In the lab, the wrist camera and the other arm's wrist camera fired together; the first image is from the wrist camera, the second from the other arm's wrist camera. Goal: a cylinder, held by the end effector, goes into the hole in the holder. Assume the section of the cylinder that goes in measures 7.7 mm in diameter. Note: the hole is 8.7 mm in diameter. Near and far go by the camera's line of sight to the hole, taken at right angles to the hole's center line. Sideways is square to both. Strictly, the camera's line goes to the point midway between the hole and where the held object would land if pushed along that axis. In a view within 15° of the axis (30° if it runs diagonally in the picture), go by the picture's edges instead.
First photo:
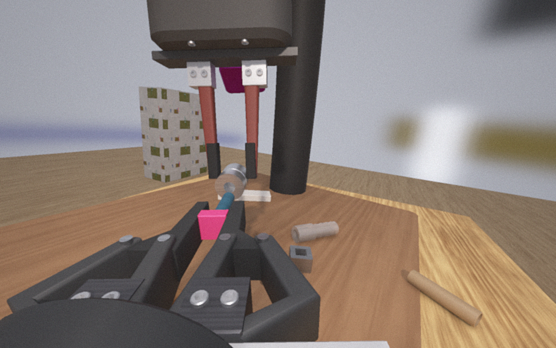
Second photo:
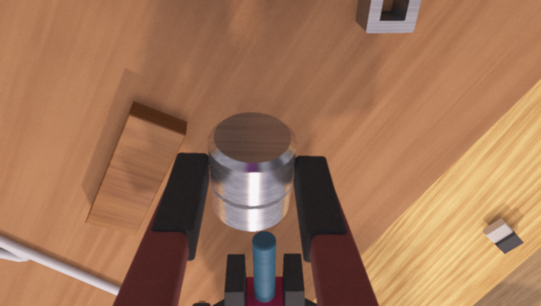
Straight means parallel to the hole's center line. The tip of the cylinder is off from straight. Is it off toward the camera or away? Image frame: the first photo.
away
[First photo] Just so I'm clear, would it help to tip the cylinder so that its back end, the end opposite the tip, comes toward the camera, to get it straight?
No
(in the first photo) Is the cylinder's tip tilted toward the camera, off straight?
No.
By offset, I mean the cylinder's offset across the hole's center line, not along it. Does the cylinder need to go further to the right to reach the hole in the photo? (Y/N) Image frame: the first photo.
N
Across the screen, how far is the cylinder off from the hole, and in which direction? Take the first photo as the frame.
3.0 mm to the right
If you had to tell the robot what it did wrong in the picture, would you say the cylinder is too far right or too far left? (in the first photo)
I'd say it's too far right.
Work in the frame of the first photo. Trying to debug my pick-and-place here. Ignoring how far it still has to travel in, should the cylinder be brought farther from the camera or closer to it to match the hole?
Farther
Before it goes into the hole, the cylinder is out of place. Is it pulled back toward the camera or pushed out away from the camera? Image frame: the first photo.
Pulled back
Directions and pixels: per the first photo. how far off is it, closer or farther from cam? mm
closer, 3.6 mm
